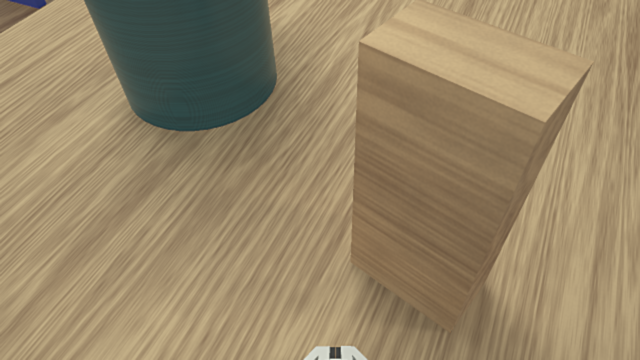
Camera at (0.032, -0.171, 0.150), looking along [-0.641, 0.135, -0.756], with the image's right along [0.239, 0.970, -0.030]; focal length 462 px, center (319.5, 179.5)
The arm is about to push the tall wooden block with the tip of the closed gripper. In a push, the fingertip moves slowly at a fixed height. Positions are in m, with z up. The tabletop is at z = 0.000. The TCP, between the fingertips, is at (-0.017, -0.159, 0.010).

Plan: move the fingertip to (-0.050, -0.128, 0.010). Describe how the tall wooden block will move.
It slides, and turns clockwise by about 25° (seen from above).
